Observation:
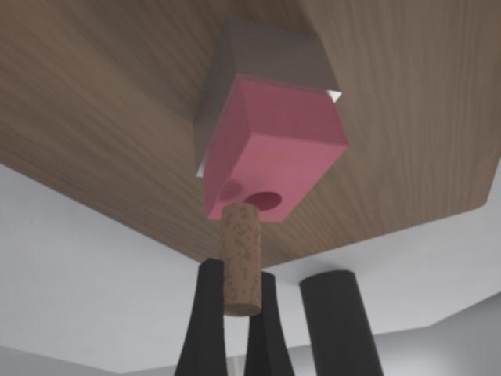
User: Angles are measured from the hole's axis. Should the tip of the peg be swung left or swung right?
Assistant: It should be swung left.
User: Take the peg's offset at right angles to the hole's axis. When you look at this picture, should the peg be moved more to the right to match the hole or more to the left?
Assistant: right
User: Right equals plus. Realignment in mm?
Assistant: 9 mm
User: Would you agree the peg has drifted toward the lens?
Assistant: Yes
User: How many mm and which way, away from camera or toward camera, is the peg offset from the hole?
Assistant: 6 mm toward the camera.
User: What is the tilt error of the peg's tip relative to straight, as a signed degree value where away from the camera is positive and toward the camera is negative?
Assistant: +5.1°
